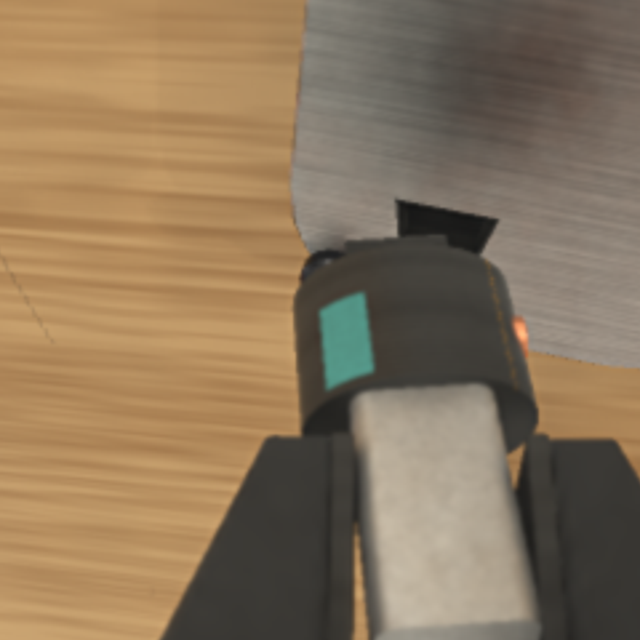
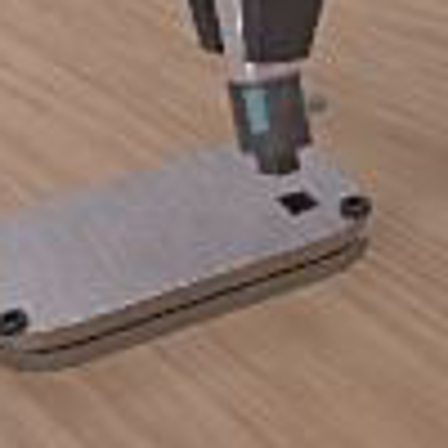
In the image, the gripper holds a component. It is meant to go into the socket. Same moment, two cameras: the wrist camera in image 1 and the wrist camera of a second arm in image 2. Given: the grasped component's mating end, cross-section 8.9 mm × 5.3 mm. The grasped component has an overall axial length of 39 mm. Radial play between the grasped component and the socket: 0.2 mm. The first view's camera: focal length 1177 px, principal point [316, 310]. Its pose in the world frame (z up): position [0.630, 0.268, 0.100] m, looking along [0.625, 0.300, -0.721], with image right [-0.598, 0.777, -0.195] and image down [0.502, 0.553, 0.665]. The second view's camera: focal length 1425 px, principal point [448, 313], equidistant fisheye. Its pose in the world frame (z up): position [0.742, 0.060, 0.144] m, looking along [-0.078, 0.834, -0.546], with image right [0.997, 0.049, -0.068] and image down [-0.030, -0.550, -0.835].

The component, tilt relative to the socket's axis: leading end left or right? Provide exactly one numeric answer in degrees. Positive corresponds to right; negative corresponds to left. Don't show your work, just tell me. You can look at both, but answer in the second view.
3

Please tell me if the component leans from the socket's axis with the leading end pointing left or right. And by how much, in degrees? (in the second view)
Right, 3 deg

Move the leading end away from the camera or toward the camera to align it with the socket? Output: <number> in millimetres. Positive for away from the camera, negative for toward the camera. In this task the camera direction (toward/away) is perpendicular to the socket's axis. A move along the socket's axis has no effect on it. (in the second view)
5.1

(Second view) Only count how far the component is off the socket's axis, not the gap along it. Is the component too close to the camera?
Yes.

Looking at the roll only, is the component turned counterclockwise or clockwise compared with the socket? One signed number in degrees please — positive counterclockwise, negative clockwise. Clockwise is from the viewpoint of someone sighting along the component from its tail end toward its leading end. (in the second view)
6

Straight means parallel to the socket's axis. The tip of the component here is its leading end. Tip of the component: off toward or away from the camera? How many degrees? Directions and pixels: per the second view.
Toward, 15°

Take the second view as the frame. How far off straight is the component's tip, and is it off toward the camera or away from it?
15°, toward the camera
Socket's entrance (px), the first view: [442, 234]
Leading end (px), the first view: [394, 258]
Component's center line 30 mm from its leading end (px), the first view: [438, 548]
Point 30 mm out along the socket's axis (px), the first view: [397, 469]
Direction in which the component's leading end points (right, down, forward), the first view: [-0.06, -0.72, 0.69]
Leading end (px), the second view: [280, 172]
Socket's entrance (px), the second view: [298, 202]
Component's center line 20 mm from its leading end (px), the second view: [262, 72]
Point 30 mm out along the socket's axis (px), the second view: [280, 65]
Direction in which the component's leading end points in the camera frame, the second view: [0.16, 0.94, 0.32]
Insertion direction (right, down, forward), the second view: [0.07, 0.83, 0.55]
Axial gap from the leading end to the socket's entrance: 9.8 mm
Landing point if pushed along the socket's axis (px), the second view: [287, 216]
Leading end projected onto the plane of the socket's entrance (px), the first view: [409, 192]

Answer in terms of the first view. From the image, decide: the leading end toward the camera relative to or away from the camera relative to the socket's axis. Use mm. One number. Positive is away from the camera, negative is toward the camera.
-4.1
